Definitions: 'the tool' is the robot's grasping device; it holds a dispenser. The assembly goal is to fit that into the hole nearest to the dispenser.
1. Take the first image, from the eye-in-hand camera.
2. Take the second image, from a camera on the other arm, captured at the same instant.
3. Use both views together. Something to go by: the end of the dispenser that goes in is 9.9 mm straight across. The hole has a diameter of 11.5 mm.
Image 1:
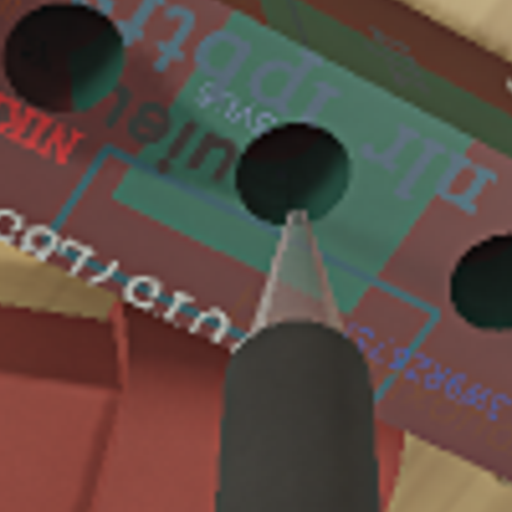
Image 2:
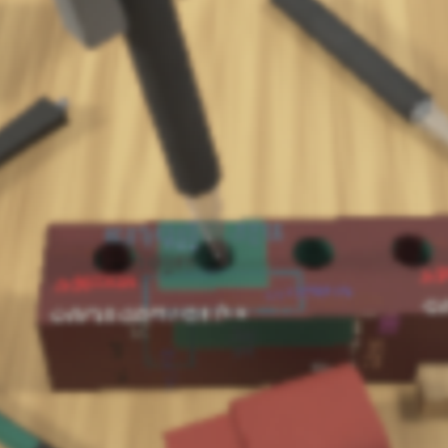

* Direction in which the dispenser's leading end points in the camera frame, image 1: [-0.01, -0.29, 0.96]
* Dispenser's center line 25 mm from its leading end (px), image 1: (297, 339)
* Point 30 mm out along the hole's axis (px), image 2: (211, 178)

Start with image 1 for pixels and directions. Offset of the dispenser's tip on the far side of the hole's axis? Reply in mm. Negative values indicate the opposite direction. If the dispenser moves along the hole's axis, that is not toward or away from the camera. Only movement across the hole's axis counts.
3.8

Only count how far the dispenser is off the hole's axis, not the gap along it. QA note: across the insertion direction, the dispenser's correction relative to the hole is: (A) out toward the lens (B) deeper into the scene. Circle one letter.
A
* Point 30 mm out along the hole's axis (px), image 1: (344, 342)
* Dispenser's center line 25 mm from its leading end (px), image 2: (204, 199)

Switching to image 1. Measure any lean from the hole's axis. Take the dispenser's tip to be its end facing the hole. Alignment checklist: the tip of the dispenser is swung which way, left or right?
right

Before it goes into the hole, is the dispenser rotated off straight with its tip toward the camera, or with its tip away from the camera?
It's rotated with its tip away from the camera.

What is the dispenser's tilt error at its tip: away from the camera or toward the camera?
The tip is off by 7° away from the camera.
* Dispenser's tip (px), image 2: (223, 260)
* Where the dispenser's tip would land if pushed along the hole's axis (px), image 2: (223, 264)
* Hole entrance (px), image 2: (214, 255)
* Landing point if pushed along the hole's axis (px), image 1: (295, 210)
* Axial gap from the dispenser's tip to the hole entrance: 1.6 mm
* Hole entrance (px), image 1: (293, 175)
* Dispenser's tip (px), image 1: (297, 218)
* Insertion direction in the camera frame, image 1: [-0.15, -0.37, 0.92]

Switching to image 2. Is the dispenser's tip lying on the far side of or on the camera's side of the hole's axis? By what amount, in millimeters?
3.2 mm to the camera's side
